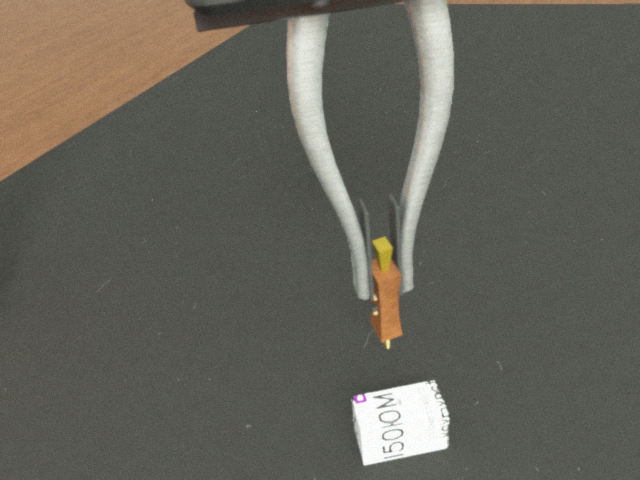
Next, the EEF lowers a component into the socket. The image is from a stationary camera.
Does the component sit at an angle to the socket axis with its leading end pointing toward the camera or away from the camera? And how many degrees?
Away, 10.7 degrees
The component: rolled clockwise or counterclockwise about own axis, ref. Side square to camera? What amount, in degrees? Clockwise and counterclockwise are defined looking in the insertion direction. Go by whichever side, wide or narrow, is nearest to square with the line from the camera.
Can't tell exactly from this view: somewhere between 17.0 degrees counterclockwise and 47.0 degrees counterclockwise. I'd look again from closer, or from another side.
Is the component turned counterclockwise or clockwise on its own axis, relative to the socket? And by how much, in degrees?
Hard to tell from this view: somewhere between 0.0 degrees and 30.0 degrees counterclockwise. I'd look again from closer, or from another side.
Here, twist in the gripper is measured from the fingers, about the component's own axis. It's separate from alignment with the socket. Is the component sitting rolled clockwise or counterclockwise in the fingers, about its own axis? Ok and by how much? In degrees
Can't tell exactly from this view: probably between 12.0 degrees clockwise and 17.0 degrees counterclockwise. A closer look or another angle would help.
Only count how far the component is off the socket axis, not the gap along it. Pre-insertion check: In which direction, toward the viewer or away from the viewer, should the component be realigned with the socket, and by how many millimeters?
Toward the viewer, 5.3 mm
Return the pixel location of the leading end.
(386, 344)
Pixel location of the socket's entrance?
(398, 401)
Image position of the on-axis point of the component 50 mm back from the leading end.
(383, 264)
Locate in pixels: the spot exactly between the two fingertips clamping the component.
(383, 290)
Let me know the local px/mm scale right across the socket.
2.2
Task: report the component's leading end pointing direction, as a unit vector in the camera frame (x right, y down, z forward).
[0.10, 0.72, 0.69]
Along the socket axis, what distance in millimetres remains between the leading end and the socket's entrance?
29.5 mm
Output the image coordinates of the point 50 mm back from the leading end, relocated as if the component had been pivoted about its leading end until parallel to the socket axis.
(381, 248)
